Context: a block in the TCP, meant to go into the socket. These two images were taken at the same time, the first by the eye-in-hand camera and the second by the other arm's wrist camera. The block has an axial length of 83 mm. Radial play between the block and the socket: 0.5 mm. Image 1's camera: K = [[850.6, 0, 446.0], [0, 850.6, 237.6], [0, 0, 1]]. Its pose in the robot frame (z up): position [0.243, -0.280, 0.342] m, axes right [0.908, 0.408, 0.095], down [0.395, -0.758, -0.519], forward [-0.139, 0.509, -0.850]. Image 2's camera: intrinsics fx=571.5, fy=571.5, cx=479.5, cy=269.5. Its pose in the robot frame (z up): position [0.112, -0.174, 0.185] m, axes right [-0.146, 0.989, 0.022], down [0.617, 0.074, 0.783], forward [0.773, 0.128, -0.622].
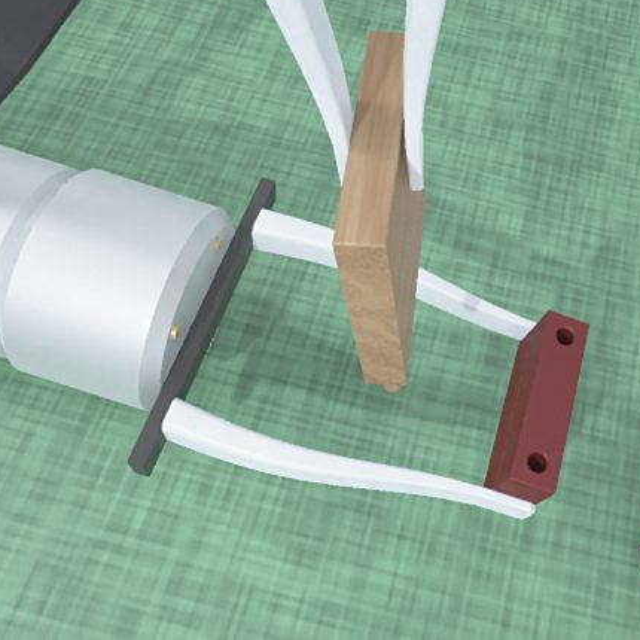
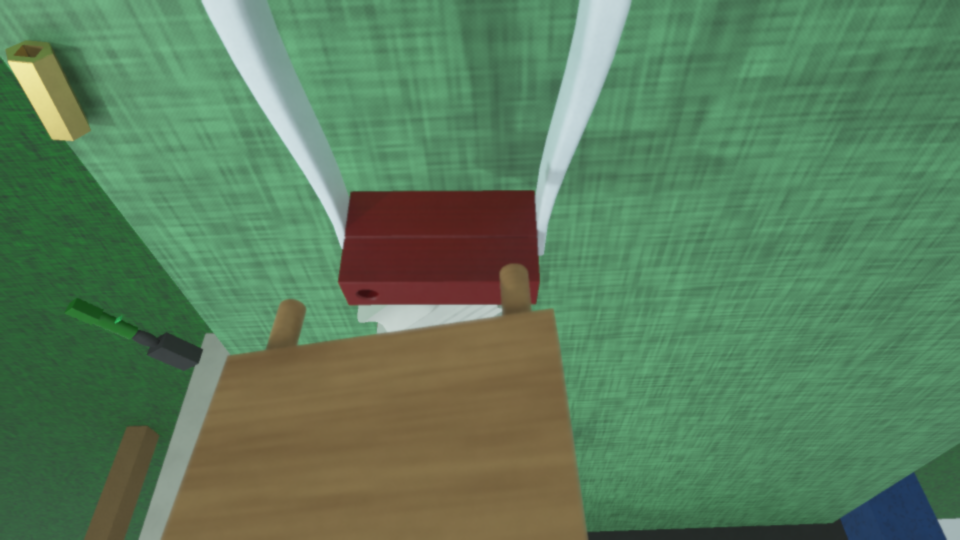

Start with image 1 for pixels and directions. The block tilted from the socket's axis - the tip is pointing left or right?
right
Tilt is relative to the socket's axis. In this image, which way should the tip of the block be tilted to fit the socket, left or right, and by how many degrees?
Left, 15 degrees
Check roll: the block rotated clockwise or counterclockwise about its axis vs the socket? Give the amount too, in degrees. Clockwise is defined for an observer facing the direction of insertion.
counterclockwise, 11°
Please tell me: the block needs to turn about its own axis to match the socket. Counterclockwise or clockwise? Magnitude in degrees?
clockwise, 11°
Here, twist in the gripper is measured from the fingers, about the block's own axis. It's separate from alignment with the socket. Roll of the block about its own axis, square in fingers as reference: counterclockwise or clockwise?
clockwise
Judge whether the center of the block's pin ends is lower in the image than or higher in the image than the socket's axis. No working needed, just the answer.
higher
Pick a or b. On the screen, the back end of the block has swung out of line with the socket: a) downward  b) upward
b
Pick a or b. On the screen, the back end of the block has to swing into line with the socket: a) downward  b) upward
a
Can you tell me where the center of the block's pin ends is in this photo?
(401, 312)
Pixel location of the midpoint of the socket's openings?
(552, 396)
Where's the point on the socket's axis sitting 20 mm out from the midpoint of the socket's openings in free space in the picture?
(574, 377)
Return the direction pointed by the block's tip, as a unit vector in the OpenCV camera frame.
[0.02, 0.54, 0.84]
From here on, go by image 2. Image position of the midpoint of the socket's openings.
(440, 294)
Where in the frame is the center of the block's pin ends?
(400, 289)
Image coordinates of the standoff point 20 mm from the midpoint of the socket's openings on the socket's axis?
(438, 355)
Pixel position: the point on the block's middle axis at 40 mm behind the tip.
(378, 485)
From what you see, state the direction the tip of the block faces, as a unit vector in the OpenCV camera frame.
[-0.02, -0.71, 0.71]
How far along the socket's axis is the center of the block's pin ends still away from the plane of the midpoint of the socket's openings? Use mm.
28 mm
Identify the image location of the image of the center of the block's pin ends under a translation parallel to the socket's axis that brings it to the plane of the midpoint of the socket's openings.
(409, 176)
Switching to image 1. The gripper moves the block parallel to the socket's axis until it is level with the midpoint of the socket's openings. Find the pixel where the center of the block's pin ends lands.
(384, 345)
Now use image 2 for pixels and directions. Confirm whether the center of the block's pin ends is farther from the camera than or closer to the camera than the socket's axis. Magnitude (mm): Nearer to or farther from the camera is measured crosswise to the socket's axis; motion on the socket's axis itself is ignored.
closer, 57 mm
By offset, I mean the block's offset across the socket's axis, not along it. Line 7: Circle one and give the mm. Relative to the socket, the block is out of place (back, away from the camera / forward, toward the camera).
Forward, toward the camera, 57 mm
